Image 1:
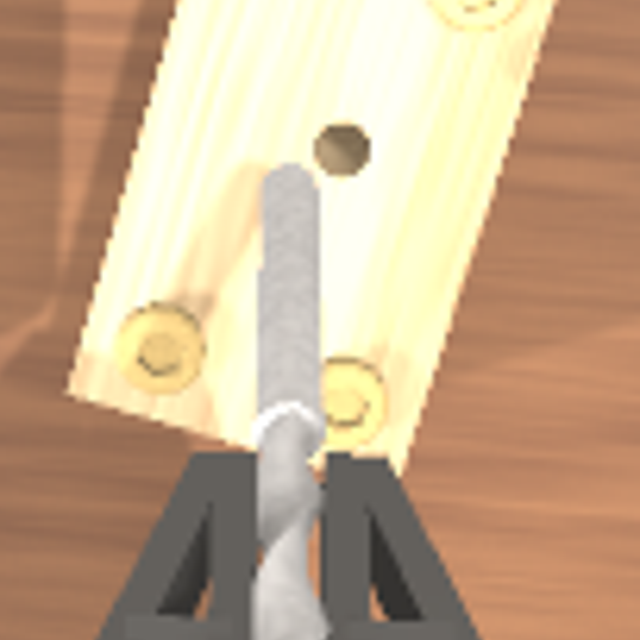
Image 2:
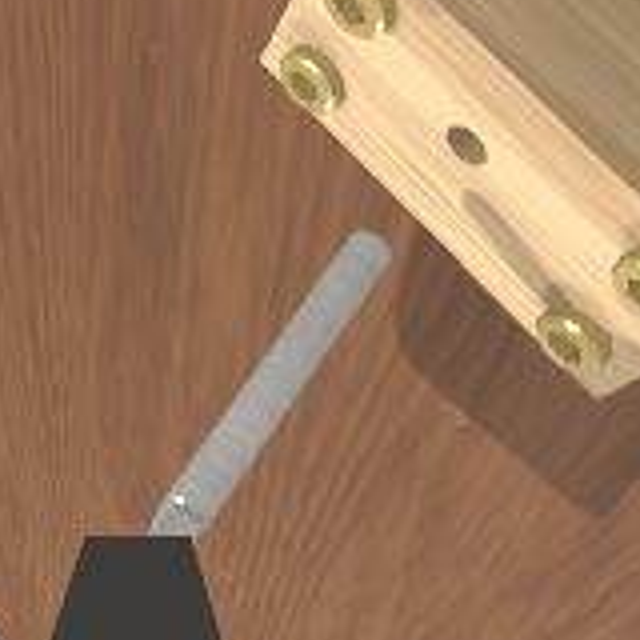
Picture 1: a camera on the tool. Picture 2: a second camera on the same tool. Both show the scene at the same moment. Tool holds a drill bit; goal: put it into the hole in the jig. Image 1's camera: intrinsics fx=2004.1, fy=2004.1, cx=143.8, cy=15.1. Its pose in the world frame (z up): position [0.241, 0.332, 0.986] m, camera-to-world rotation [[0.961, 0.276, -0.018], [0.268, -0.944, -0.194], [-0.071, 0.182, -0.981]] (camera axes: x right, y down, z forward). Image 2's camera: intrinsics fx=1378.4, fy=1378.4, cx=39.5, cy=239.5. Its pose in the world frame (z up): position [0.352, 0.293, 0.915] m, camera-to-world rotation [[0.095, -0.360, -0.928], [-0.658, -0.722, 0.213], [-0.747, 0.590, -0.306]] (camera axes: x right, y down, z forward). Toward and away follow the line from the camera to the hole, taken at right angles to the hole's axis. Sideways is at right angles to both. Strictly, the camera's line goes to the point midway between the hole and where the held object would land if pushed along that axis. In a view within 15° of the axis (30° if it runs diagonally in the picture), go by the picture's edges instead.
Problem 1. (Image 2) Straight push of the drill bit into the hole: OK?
No. Swing the drill bit's rear end 12° toward the top of the picture and 4° away from the viewer, pivoting on its leading end. Move the drill bit 1.0 mm toward the top of the picture and 3.5 mm toward the viewer. Then guide it straight in.
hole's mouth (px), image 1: (342, 150)
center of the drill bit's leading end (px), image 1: (289, 185)
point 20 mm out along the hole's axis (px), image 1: (351, 233)
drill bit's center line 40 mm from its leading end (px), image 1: (289, 592)
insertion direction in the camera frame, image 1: [0.07, -0.18, 0.98]
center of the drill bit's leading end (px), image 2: (373, 243)
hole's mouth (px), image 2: (466, 145)
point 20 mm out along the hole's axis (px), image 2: (295, 295)
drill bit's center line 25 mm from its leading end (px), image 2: (205, 484)
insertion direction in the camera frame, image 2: [0.75, -0.59, 0.31]
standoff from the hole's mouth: 10.2 mm
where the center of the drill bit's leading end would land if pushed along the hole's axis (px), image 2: (457, 170)
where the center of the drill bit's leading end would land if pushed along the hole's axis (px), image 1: (289, 146)
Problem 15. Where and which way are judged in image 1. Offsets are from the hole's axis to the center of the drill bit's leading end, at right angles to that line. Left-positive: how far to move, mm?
-3.6 mm
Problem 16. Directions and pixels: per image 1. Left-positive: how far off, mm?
3.6 mm
